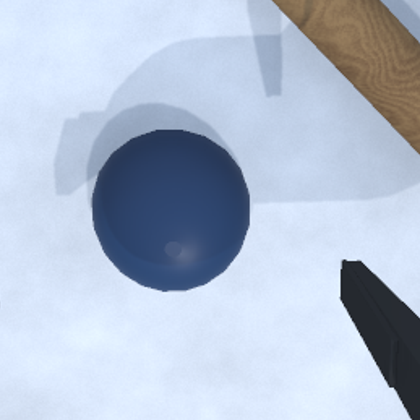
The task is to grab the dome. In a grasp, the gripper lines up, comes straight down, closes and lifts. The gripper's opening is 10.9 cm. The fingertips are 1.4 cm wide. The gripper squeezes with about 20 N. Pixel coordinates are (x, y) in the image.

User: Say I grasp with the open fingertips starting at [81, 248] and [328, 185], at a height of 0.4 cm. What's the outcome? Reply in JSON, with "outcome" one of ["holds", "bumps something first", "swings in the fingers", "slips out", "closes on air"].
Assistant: {"outcome": "holds"}
